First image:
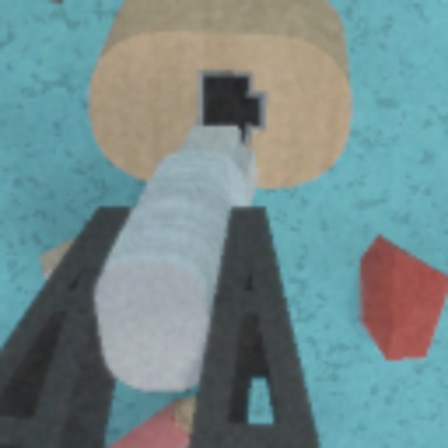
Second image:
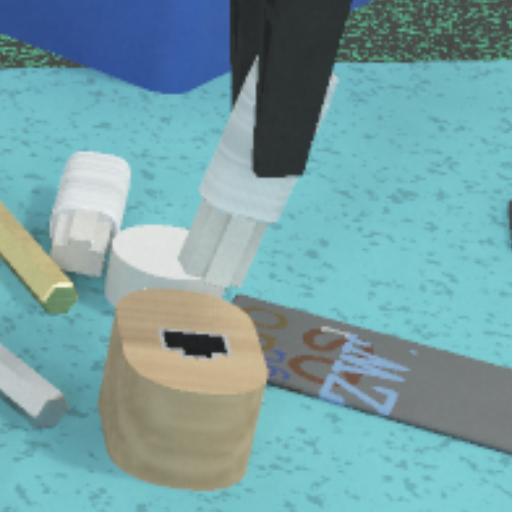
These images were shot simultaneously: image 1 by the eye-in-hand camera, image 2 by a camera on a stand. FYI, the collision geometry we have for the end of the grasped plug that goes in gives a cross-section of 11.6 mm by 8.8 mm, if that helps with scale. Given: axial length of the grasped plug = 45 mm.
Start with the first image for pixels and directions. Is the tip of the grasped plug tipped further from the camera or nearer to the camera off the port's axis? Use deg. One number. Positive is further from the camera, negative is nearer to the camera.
12
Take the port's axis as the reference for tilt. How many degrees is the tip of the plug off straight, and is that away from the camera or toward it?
12°, away from the camera
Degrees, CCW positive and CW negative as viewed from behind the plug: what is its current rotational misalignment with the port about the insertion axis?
6°
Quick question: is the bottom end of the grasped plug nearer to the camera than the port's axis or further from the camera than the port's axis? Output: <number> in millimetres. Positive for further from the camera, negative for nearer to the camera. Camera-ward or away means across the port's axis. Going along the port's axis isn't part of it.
0.1
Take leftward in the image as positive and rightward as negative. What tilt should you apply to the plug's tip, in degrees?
6°
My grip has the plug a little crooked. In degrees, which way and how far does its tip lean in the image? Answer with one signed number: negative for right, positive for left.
-6°
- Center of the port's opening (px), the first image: [224, 109]
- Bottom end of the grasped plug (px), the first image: [217, 164]
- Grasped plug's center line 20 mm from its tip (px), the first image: [194, 222]
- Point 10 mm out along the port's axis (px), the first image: [220, 143]
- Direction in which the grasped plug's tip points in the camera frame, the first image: [0.01, -0.48, 0.88]
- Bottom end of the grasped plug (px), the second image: [208, 274]
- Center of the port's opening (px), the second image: [194, 342]
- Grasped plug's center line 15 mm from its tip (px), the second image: [237, 206]
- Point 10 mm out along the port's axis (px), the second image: [203, 298]
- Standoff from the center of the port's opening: 15.6 mm
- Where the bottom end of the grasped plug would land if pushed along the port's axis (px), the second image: [194, 342]
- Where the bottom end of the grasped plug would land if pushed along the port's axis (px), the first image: [224, 109]
